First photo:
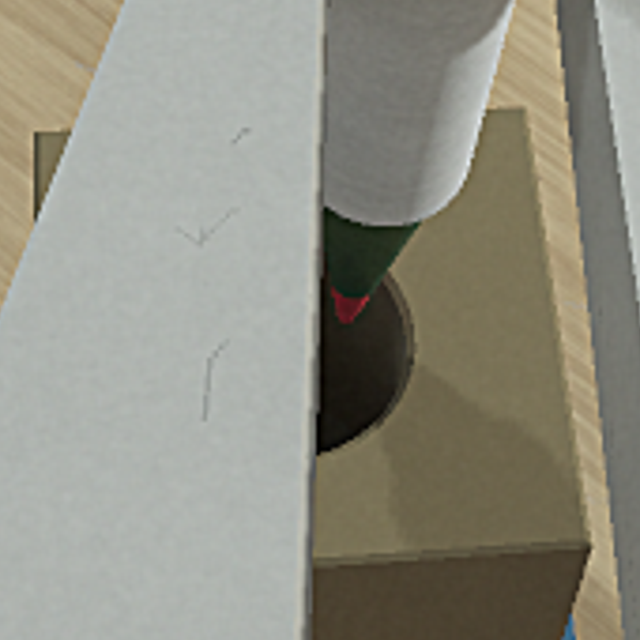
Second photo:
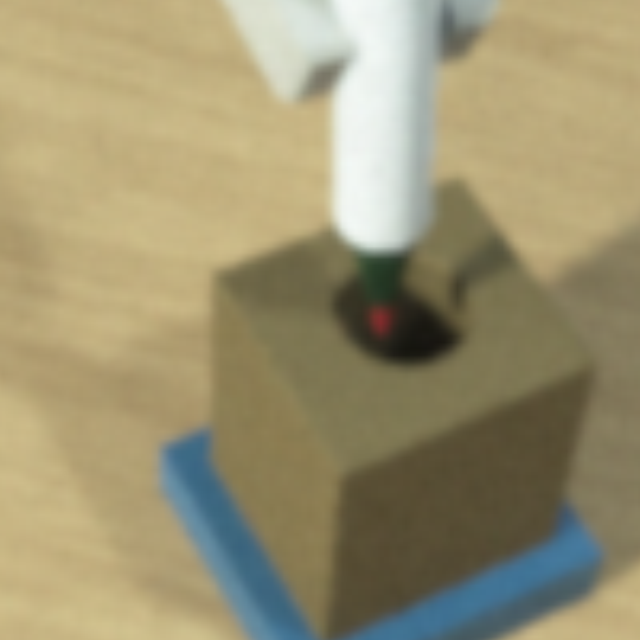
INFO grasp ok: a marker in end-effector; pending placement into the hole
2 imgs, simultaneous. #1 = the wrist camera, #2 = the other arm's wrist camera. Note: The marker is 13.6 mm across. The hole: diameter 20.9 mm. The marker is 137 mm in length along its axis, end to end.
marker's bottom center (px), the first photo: [345, 315]
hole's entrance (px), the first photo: [285, 340]
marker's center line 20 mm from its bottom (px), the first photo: [369, 203]
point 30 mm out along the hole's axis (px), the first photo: [291, 162]
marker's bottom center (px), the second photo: [381, 328]
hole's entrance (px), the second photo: [405, 307]
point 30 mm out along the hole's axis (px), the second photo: [421, 184]
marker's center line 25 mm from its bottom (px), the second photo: [383, 229]
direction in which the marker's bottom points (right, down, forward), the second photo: [-0.02, 0.57, 0.82]
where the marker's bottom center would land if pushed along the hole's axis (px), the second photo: [381, 329]
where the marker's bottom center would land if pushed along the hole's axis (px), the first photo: [345, 316]
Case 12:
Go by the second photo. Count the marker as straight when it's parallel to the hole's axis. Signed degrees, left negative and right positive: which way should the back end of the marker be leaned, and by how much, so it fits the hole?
+3°
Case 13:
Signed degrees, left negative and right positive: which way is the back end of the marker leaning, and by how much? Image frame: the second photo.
-3°
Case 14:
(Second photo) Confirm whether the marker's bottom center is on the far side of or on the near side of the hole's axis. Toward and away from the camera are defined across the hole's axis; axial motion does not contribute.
near side
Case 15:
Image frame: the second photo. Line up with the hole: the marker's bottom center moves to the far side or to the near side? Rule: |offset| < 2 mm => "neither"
far side
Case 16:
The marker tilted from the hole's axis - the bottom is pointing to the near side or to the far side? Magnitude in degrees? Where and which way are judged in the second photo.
far side, 1 degree
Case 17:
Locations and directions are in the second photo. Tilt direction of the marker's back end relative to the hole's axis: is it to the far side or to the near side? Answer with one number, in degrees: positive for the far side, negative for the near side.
-1
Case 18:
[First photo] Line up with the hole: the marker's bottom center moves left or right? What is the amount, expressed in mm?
left, 5.1 mm
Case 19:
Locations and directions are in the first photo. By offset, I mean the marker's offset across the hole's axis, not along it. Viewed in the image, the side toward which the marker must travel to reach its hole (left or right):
Left
